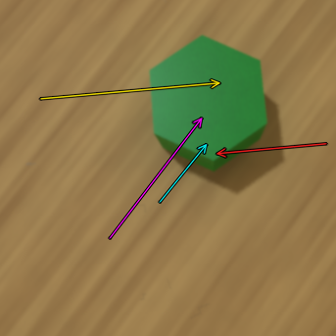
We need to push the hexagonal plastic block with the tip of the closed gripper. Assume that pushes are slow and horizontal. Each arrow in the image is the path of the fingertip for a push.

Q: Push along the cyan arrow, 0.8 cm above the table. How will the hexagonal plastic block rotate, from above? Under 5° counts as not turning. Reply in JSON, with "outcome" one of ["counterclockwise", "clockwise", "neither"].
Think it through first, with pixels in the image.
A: The push goes from (159, 202) to (206, 144).
In the image, it goes mostly up.
The center of mass is at (208, 107).
The push's line passes right of the center of mass.
Pushing up, right of the center of mass, turns it counterclockwise.
Answer: {"outcome": "counterclockwise"}
